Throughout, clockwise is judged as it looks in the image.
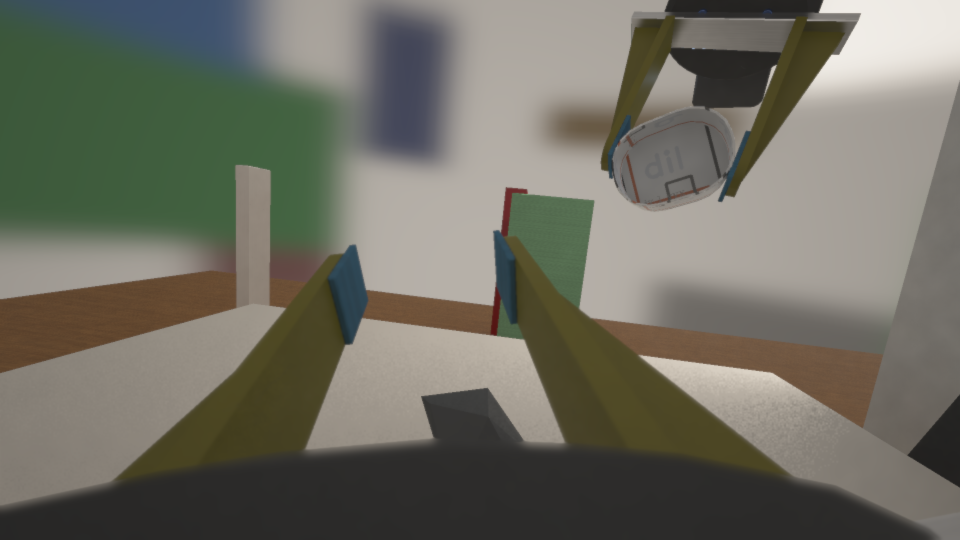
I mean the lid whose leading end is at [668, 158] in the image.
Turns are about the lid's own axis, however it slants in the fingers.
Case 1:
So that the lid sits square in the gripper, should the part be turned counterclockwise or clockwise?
Clockwise
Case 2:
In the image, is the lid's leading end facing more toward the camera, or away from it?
Toward
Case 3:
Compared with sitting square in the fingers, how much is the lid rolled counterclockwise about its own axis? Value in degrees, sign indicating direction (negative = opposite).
32
